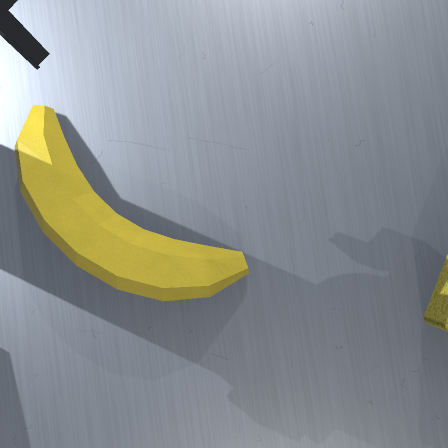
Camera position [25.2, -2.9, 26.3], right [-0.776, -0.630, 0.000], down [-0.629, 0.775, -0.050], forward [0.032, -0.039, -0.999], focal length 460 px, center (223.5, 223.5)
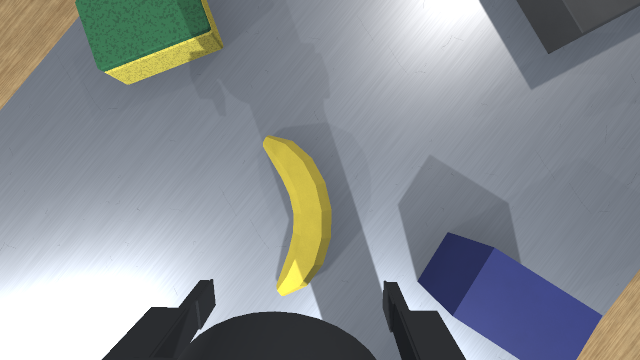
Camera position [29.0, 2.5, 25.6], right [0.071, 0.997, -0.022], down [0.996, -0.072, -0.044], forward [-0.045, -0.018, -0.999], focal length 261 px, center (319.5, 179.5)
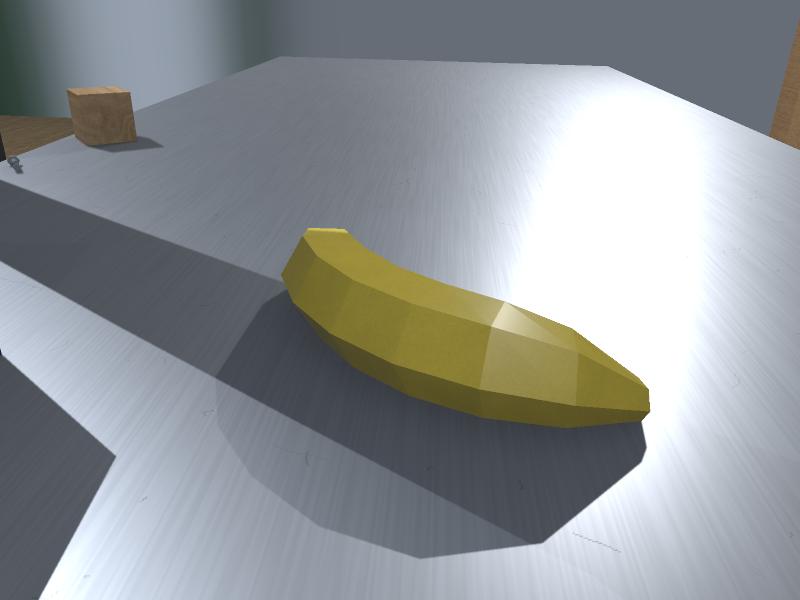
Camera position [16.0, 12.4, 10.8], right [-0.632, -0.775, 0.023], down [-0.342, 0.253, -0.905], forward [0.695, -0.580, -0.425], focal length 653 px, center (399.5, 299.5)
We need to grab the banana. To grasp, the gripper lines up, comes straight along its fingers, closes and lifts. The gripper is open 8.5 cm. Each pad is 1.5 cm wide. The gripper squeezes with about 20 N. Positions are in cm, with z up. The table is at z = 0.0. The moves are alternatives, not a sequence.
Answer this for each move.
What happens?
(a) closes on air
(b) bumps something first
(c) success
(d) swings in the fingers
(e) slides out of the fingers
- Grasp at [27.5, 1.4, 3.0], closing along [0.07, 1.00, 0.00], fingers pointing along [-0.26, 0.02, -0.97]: e
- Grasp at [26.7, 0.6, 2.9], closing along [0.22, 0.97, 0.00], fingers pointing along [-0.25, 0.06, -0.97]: e
